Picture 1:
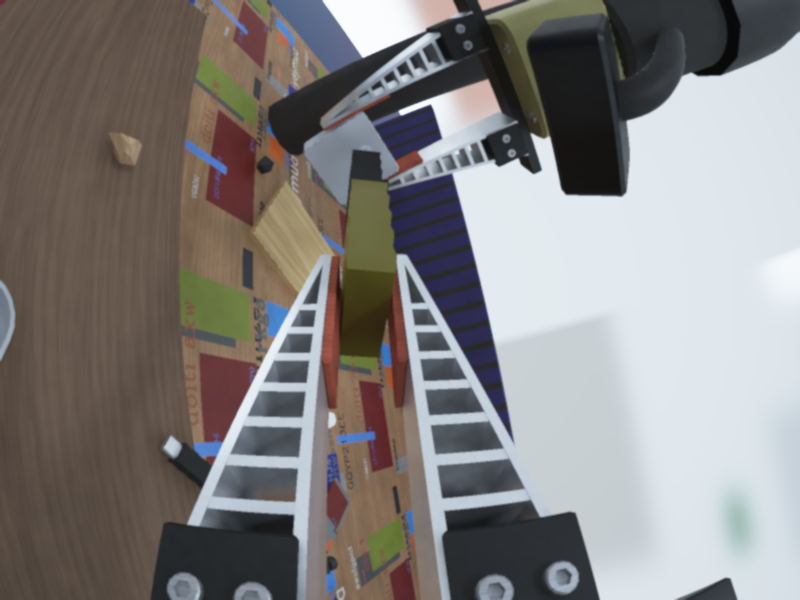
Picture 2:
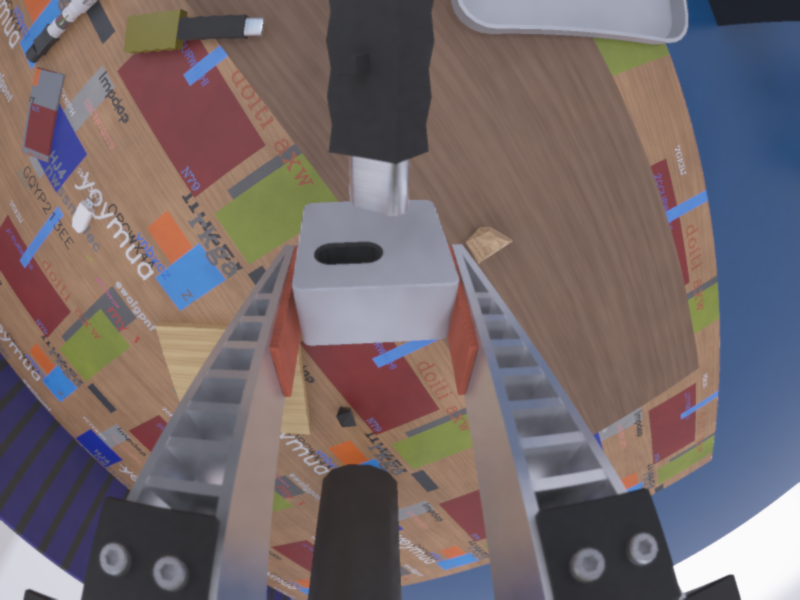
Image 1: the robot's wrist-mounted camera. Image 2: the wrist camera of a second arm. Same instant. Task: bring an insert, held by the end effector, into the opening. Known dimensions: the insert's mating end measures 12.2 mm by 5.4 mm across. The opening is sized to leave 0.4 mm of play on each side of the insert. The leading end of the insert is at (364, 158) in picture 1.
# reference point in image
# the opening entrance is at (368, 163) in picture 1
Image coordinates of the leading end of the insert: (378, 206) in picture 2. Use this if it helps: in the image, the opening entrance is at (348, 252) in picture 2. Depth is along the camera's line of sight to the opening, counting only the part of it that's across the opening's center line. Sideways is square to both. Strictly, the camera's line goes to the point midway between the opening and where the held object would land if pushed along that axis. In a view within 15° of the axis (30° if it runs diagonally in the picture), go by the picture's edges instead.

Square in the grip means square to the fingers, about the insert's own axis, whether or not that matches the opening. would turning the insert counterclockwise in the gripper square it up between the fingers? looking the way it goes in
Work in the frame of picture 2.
yes
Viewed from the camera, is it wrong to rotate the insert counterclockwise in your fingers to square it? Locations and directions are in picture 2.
No
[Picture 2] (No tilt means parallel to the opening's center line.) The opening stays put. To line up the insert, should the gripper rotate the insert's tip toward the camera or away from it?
Rotate the tip 9° away from the camera.
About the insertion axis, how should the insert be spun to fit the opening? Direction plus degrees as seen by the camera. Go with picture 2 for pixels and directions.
CCW 39°
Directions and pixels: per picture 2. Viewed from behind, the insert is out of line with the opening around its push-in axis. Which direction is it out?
Clockwise
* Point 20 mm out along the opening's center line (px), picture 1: (374, 176)
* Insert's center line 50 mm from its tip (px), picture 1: (364, 212)
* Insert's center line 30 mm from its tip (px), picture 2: (380, 43)
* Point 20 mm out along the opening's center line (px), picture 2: (345, 163)
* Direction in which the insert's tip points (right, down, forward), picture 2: [-0.03, 0.81, 0.58]
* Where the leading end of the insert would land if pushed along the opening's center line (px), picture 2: (377, 252)
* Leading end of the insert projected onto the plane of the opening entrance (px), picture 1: (361, 152)
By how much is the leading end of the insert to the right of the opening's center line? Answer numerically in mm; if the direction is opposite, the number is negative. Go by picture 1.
-1
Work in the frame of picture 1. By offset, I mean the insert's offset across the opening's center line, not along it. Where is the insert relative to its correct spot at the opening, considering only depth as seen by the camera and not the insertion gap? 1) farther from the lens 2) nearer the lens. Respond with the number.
2
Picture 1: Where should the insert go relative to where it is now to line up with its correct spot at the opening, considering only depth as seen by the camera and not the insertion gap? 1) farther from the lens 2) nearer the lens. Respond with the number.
1
